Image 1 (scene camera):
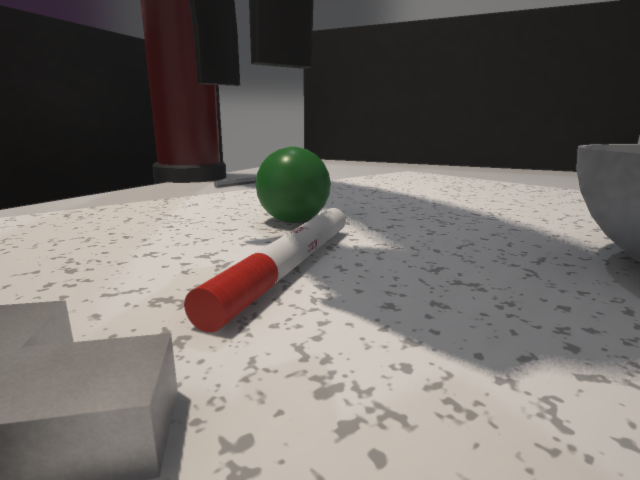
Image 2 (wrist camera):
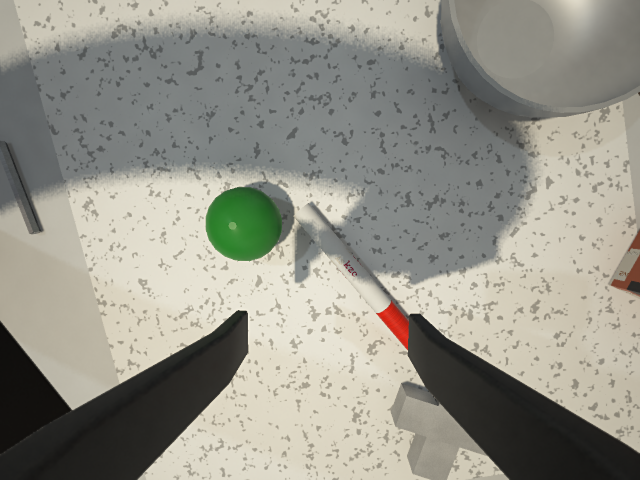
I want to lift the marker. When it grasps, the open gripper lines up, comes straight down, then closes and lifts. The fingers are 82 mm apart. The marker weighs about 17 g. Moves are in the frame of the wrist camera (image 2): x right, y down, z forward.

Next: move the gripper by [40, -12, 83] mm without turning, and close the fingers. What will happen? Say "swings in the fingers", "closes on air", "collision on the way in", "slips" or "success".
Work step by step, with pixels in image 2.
Open fingertips: [323, 284] and [426, 286]
Their height above the table: 5 mm
Way in: clear.
The fingers overlap it by 12 mm from their tips.
Width at the pads: 36 mm
Once gripped, the pads press on it head-on.
Weight: about 17 g
Center of mass: [359, 277], 9 mm horizontally from the middle of where it's gripped
The pads can hold that.
Answer: success

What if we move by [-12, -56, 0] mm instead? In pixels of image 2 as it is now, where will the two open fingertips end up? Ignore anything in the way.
[224, 223] and [384, 225]

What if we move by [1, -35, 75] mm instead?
[273, 256] and [379, 257]
